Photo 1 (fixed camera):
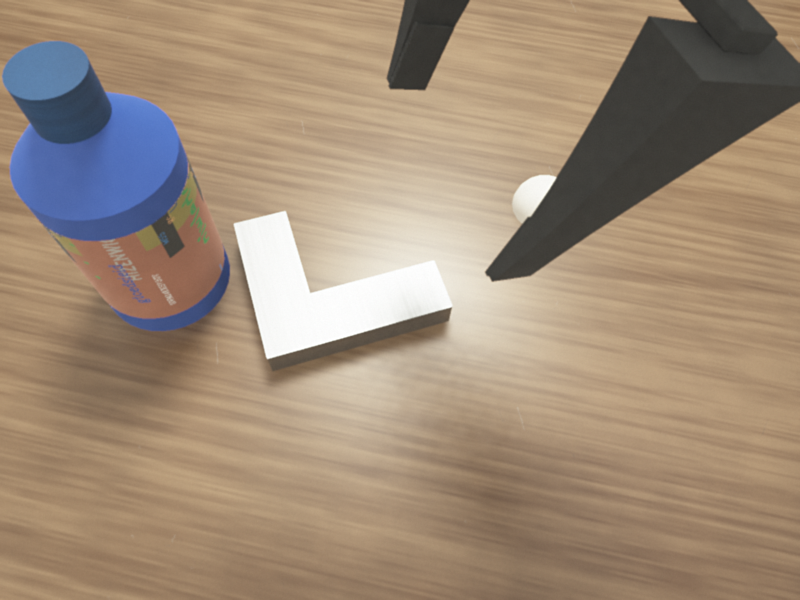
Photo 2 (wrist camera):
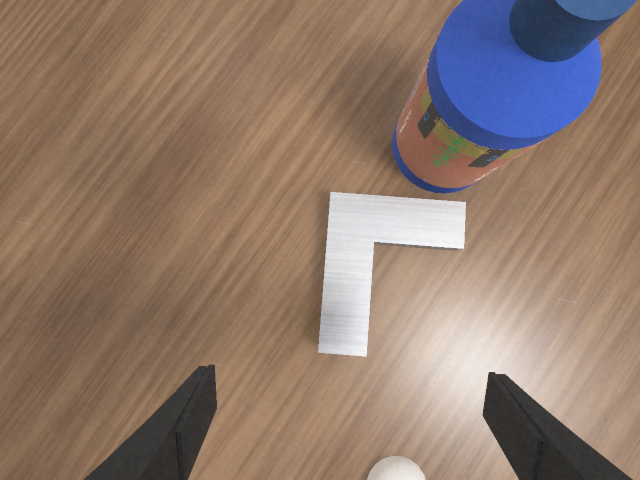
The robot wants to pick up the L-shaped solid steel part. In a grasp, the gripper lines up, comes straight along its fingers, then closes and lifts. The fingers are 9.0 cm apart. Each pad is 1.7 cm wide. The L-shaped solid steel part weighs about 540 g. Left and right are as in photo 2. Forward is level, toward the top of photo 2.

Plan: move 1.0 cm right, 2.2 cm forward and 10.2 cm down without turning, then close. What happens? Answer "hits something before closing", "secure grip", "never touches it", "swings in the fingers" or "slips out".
secure grip

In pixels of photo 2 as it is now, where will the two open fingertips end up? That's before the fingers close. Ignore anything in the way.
(279, 301) and (429, 304)

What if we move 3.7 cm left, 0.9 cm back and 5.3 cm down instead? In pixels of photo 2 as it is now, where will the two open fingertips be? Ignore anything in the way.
(167, 374) and (358, 379)

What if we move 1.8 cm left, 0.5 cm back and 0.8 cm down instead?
(172, 393) and (425, 400)
